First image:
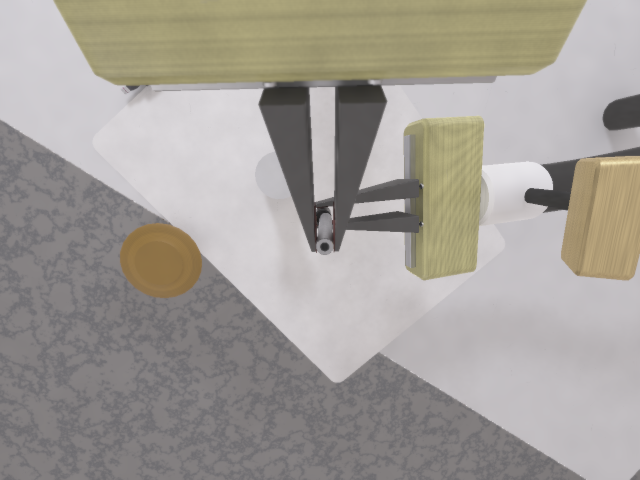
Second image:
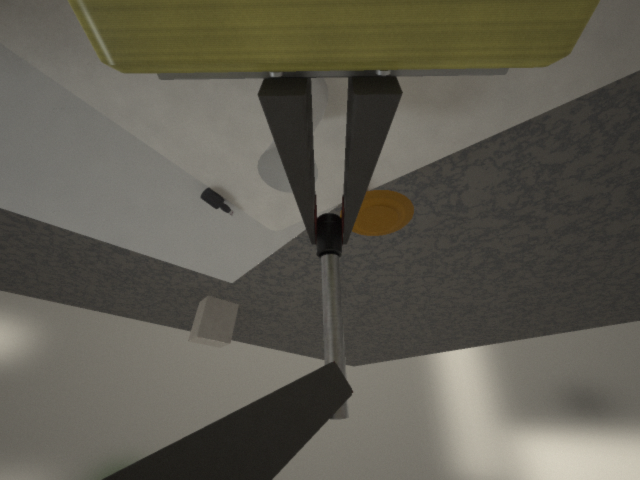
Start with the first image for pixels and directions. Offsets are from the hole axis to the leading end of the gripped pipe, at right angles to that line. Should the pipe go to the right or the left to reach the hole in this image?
The left
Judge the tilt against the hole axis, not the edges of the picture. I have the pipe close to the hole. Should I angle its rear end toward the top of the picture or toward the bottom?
Top
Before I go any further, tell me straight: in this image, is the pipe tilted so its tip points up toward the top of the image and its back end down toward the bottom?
Yes
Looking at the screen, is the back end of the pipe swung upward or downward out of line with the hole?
downward
